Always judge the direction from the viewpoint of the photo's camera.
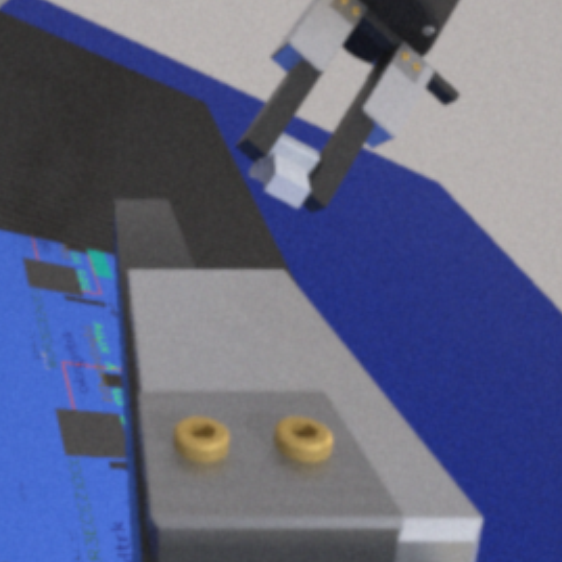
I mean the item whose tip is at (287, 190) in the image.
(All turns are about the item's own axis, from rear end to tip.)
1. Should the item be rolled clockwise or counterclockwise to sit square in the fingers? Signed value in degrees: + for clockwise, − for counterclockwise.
+13
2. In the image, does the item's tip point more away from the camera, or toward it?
toward
